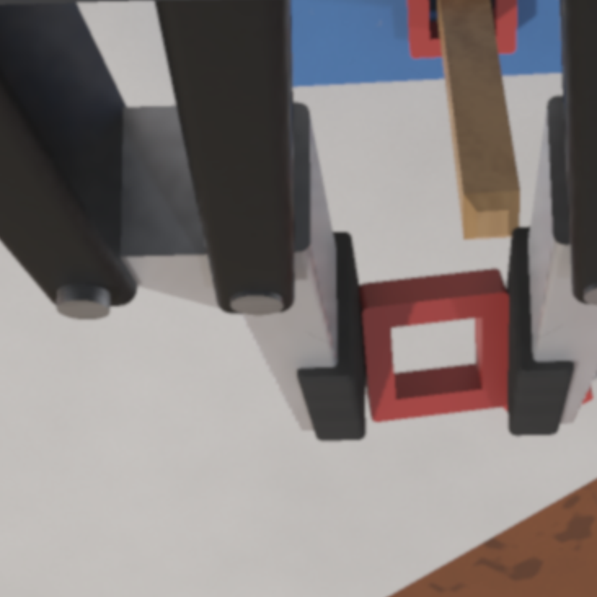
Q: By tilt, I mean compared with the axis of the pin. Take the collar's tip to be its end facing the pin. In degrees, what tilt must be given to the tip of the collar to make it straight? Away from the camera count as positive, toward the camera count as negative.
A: -5°
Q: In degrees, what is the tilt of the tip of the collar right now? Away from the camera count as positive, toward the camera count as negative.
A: +5°
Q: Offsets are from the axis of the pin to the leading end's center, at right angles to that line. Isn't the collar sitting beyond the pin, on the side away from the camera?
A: No
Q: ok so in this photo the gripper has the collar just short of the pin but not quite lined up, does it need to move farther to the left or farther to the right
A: farther to the right
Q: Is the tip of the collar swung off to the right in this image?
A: No.
